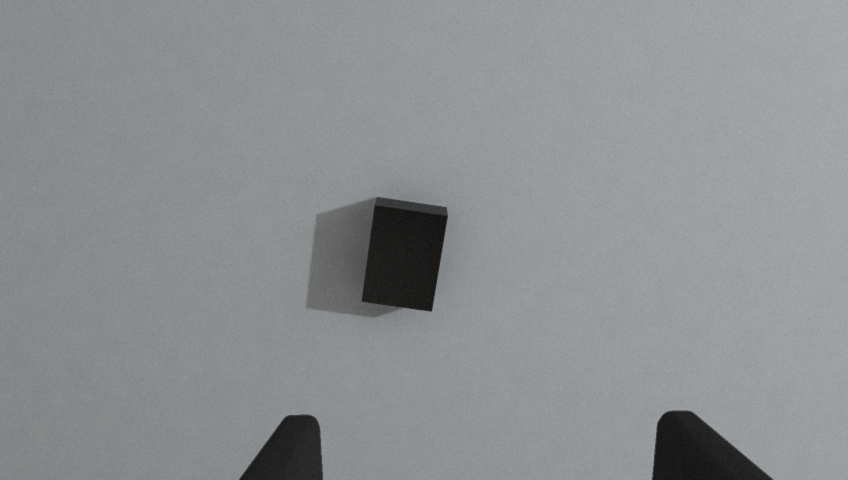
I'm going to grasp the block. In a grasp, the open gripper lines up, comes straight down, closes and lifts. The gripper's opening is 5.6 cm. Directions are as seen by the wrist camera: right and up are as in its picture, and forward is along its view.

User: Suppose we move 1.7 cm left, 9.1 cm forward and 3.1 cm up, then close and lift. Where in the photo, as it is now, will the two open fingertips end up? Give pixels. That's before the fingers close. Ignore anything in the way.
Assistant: (310, 257) and (498, 255)

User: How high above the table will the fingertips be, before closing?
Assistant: 0.7 cm

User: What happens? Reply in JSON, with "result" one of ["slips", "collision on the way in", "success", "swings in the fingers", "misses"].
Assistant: {"result": "success"}

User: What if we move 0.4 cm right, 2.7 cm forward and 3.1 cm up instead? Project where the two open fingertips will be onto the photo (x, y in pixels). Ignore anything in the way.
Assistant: (362, 266) and (633, 263)

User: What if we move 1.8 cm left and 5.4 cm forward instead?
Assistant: (279, 389) and (507, 386)

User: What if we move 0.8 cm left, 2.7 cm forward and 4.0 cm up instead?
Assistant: (304, 224) and (574, 221)
